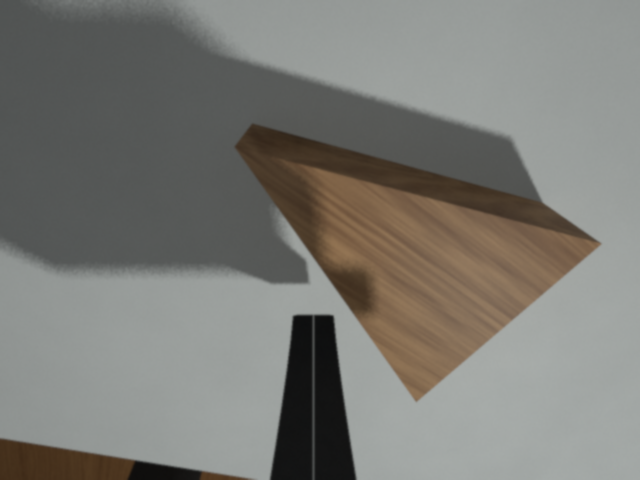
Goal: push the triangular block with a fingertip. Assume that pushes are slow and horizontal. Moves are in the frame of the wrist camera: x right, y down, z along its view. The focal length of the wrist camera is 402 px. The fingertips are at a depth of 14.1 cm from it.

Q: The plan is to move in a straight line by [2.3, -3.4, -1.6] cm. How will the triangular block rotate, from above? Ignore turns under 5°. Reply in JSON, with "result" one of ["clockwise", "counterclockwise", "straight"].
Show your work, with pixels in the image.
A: The push goes from [313, 320] to [387, 222].
In the image, it goes mostly up.
The center of mass is at [412, 253].
The push's line passes left of the center of mass.
Pushing up, left of the center of mass, turns it clockwise.
Answer: {"result": "clockwise"}

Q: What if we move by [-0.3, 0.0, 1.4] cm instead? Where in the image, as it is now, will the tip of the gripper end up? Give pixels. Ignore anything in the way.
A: [306, 313]
